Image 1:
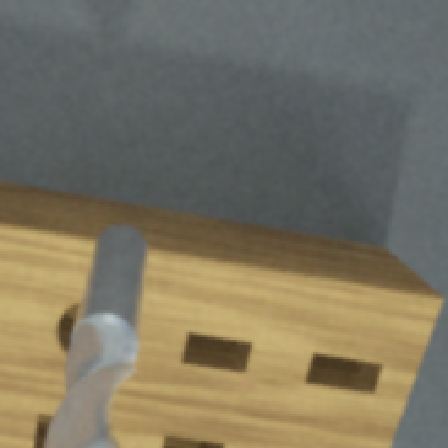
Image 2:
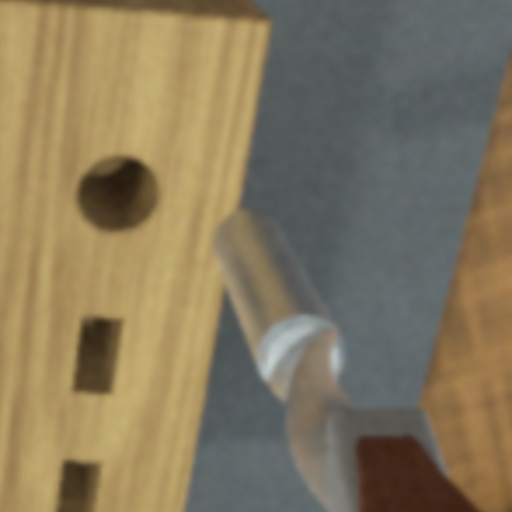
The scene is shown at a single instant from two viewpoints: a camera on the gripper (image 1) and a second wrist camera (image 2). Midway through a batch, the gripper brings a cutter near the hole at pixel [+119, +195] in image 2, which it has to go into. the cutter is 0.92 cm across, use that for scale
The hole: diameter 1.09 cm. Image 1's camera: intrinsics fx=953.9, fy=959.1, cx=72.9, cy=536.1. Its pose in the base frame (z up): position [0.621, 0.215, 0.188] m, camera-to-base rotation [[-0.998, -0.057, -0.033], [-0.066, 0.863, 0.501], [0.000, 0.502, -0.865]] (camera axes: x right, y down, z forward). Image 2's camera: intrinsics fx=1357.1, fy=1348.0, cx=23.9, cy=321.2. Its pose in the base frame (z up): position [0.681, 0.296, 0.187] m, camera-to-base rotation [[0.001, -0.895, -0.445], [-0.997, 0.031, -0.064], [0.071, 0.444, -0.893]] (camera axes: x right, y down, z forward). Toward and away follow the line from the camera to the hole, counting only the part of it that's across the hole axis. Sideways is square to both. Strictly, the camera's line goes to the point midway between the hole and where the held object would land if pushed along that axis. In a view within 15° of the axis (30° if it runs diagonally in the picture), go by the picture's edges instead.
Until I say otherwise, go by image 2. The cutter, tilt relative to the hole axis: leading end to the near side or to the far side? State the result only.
Far side
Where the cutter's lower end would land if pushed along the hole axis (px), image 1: (120, 242)
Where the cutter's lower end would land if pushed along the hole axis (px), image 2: (237, 224)
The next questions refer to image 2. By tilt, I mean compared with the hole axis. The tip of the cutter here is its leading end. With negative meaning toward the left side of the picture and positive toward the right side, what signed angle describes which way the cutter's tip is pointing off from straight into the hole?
+2°
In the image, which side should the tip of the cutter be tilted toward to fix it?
Left
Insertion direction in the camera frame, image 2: [-0.07, -0.44, 0.89]
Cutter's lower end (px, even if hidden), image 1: (121, 250)
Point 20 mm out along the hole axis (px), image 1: (88, 370)
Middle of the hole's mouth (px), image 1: (86, 332)
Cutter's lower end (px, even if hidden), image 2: (246, 240)
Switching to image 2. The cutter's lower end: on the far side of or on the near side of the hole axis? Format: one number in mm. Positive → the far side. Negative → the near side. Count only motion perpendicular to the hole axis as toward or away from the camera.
11.3
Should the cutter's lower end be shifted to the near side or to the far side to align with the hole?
Near side
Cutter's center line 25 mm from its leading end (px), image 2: (277, 305)
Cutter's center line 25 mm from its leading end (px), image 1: (111, 304)
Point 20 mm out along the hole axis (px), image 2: (141, 255)
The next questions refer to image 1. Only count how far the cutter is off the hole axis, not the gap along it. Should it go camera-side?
No.
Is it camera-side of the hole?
Yes.
